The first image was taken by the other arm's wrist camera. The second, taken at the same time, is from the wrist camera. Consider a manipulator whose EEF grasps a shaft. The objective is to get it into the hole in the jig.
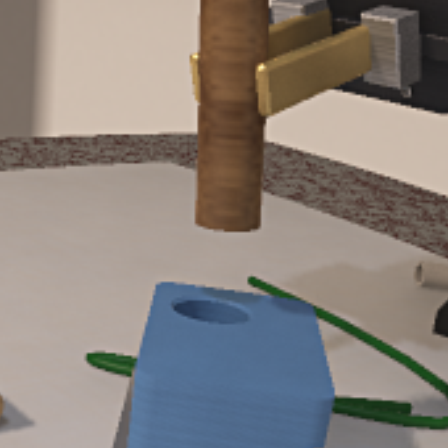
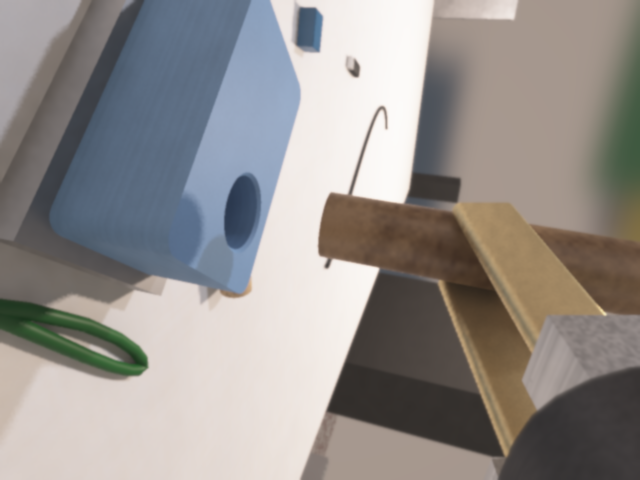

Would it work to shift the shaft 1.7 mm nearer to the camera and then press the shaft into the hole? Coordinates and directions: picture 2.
Not yet. That move goes the wrong way. Tilt the shaft's rear end 3 deg nearer to the camera, pivoting on its leading end. Shift the shaft 1.7 mm further from the camera. Then push it straight in.
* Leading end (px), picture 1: (227, 224)
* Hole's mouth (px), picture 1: (211, 309)
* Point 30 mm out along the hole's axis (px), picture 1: (222, 223)
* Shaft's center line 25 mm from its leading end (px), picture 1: (230, 149)
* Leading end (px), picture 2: (326, 224)
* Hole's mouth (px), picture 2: (244, 213)
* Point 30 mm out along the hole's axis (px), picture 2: (327, 226)
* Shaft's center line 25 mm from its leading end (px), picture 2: (403, 238)
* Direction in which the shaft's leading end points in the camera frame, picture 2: [-0.96, -0.18, 0.19]
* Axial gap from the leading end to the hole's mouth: 30.1 mm
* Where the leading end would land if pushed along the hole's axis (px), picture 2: (242, 211)
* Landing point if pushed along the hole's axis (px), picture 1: (217, 309)

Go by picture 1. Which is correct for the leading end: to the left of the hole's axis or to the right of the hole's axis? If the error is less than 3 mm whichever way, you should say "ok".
ok
